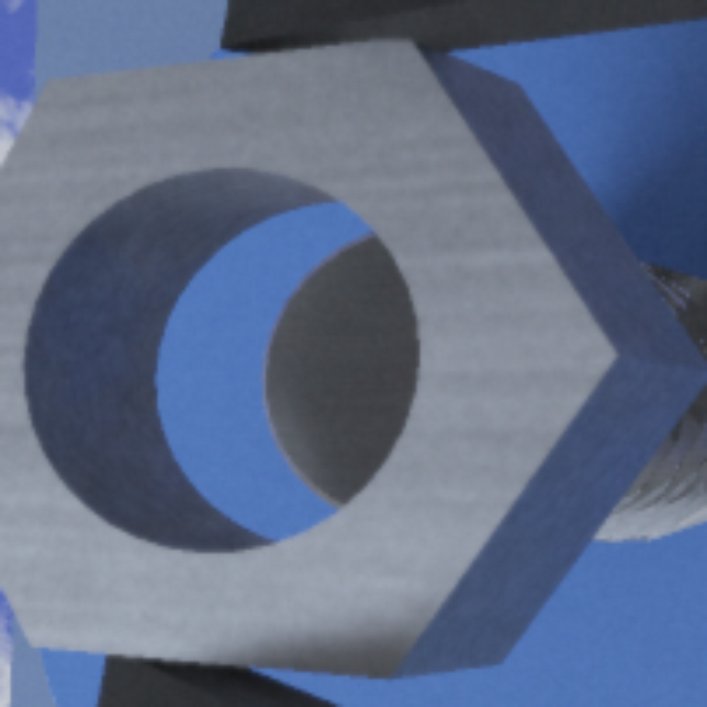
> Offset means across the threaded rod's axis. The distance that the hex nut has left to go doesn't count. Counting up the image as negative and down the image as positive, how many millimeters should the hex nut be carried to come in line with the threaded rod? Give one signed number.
-1 mm
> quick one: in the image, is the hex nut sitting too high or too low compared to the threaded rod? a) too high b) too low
b
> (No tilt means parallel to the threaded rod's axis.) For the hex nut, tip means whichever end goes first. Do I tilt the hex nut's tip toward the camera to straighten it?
Yes.
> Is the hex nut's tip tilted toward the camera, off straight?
No.
